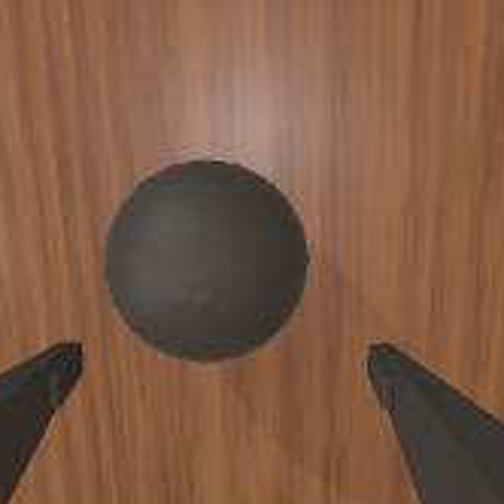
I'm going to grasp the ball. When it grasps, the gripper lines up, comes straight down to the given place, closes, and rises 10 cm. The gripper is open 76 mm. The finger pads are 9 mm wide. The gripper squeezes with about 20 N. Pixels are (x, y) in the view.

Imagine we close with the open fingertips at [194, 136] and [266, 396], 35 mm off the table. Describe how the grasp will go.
It's held firmly, and lifts cleanly.
